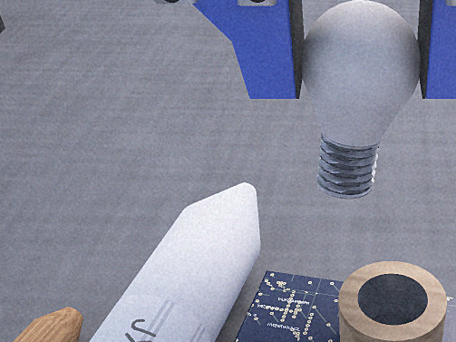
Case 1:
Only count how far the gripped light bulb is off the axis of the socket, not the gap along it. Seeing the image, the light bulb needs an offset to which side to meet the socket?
The right

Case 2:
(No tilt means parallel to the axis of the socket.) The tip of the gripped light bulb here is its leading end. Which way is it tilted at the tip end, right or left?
left

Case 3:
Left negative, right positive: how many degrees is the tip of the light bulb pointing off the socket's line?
-7.6°

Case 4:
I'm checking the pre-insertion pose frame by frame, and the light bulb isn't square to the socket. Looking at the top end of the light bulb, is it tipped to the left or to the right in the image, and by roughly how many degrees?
To the right, about 7.6°

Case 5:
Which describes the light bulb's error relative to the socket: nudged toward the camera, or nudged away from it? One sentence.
It's nudged away from the camera.

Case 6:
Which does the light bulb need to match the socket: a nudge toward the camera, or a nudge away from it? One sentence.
It needs a nudge toward the camera.

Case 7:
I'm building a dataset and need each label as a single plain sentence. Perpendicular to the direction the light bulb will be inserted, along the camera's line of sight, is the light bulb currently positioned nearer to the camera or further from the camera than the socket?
It is positioned further from the camera.

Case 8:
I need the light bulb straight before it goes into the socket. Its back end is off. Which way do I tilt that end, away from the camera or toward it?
Toward the camera.

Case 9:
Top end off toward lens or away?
away

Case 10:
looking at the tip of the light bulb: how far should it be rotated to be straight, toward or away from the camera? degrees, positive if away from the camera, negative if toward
+6.4°
